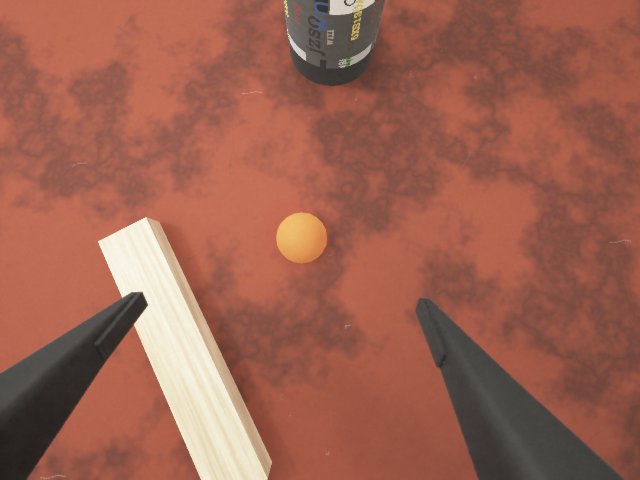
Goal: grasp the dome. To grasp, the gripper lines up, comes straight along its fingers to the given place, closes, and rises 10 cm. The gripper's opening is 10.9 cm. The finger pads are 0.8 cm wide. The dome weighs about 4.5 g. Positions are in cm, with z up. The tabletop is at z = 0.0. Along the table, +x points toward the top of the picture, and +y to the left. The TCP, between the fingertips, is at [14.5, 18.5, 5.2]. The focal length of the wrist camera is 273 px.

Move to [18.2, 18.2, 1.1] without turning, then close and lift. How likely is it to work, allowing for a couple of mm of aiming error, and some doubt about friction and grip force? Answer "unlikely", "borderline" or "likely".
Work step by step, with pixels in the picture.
Open fingertips: [201, 227] and [393, 231]
Their height above the table: 1.1 cm
Way in: clear.
The fingers overlap it by 0.8 cm from their tips.
They meet a corner or a slope.
That's too steep for friction to hold.
Answer: unlikely

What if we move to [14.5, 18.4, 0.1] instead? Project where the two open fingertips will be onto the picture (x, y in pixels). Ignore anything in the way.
[201, 292] and [387, 296]

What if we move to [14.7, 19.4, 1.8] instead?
[169, 290] and [376, 295]
